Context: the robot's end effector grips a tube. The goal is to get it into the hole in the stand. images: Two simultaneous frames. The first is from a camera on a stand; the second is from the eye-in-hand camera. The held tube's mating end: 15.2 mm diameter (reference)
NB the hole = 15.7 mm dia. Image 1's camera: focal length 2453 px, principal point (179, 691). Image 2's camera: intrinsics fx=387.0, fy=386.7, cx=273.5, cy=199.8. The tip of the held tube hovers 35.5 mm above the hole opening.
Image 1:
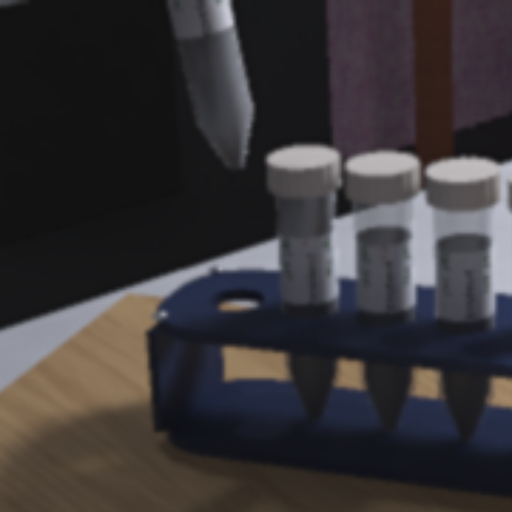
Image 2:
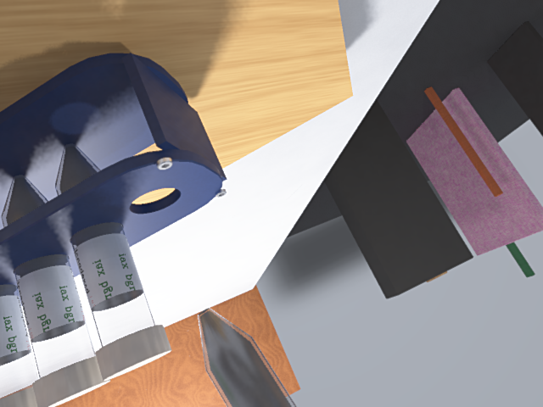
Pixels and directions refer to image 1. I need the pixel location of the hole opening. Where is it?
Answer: (235, 299)
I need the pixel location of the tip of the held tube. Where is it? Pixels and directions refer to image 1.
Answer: (236, 167)
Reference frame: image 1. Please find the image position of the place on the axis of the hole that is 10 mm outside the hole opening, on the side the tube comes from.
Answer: (233, 264)
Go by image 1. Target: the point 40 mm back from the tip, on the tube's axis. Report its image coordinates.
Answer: (201, 17)
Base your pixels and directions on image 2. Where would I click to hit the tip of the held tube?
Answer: (203, 311)
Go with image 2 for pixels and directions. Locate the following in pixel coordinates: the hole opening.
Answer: (155, 201)
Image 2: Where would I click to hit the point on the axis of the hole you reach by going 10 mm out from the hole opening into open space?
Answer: (166, 230)
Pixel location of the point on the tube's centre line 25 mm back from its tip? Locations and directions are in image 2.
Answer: (251, 390)
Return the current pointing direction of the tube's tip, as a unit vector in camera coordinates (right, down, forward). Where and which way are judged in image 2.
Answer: [-0.57, -0.76, 0.29]
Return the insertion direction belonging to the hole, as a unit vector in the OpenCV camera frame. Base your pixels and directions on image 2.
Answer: [-0.41, -0.87, 0.29]
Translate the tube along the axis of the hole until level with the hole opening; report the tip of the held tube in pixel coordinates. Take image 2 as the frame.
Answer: (163, 204)
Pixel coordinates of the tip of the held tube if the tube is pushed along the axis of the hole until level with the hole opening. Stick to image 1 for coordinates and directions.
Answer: (243, 293)
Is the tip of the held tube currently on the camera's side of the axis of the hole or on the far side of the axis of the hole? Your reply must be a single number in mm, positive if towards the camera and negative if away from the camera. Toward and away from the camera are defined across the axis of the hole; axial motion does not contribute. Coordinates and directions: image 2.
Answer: -4.2
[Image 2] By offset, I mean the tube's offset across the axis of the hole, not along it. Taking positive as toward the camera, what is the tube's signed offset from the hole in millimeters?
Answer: -4.2 mm
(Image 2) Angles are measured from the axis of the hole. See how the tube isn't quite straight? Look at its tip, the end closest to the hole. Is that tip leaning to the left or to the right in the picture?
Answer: Left
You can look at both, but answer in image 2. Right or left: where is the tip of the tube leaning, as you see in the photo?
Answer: left
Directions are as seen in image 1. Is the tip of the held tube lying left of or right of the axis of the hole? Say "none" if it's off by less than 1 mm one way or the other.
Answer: Right
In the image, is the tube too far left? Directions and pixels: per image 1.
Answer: No
